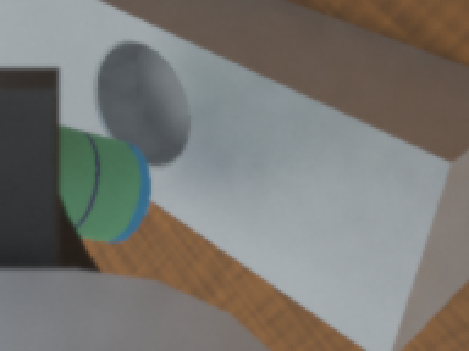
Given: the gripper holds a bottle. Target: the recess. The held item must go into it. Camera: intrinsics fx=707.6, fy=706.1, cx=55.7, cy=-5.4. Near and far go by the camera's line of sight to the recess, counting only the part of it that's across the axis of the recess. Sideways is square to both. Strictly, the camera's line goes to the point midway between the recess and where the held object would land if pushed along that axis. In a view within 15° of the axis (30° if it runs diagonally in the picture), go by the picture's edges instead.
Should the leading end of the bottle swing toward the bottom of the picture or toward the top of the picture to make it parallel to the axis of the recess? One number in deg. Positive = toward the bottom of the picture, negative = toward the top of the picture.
-28.7
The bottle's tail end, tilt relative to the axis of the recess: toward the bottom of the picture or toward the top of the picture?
up
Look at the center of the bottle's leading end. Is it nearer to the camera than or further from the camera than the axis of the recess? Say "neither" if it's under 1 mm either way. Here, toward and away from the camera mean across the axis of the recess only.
nearer
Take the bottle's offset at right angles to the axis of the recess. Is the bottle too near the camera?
Yes
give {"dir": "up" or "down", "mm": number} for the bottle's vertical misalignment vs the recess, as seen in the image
{"dir": "down", "mm": 16.4}
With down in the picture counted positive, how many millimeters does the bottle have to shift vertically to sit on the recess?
-16.4 mm
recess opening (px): (138, 105)
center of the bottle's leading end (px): (125, 193)
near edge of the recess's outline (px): (179, 84)
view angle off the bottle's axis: 52.7 deg
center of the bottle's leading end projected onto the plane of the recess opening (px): (173, 170)
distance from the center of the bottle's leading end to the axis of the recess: 16.5 mm
